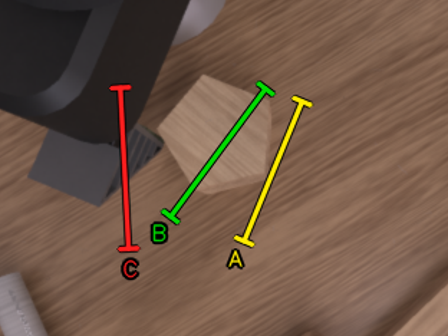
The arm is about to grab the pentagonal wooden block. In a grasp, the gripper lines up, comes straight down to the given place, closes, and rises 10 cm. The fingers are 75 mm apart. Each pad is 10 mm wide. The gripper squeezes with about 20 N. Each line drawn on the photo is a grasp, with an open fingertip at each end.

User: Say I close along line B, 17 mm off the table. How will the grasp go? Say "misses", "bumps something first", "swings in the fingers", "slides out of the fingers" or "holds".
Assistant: holds
